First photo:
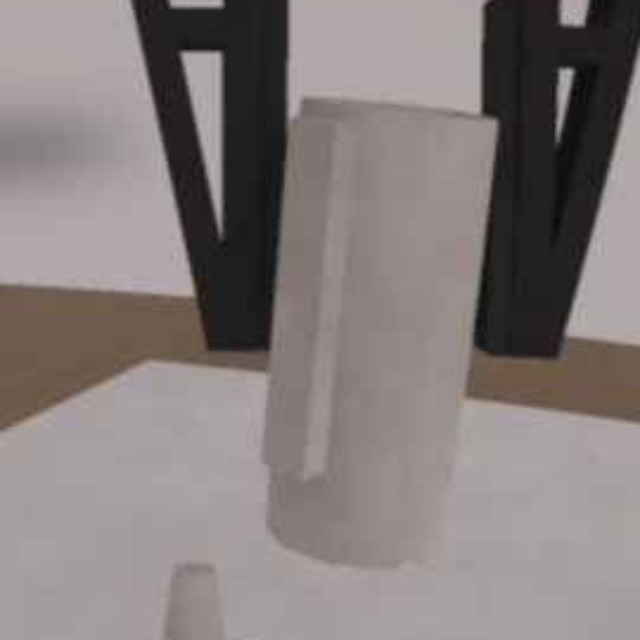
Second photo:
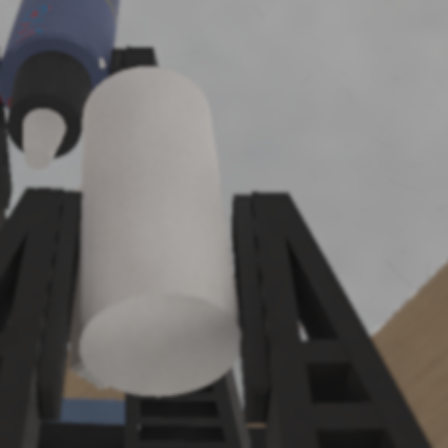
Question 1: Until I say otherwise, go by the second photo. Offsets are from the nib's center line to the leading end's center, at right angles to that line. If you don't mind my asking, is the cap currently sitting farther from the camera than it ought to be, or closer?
closer
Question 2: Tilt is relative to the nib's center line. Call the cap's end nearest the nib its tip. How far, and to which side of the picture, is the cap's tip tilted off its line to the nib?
4.3° to the left
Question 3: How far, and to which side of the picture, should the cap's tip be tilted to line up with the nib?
4.3° to the right
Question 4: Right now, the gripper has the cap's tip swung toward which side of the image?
Left
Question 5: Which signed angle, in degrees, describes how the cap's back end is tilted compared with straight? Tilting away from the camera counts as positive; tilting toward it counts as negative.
+7.8°
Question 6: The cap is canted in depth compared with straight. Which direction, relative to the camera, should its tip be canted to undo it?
Away from the camera
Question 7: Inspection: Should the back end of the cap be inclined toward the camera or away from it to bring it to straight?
The back end should be inclined 7.8° toward the camera.
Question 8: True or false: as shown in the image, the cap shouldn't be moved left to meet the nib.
False
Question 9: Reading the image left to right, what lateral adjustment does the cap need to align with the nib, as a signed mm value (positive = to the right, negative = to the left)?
-14 mm
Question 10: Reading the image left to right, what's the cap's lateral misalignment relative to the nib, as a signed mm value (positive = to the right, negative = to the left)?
+14 mm
